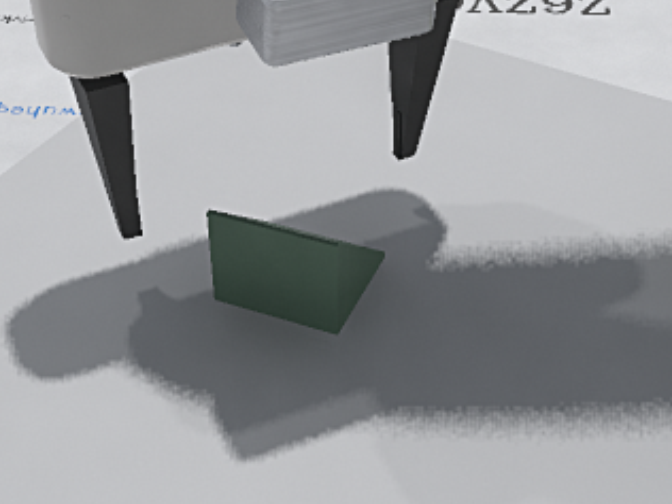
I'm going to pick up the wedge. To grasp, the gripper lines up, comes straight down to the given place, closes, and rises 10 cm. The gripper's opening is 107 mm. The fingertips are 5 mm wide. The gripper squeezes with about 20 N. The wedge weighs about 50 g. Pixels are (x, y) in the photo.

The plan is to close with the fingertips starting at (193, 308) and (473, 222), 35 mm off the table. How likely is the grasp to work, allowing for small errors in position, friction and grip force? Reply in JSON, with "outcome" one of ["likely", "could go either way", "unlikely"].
{"outcome": "unlikely"}
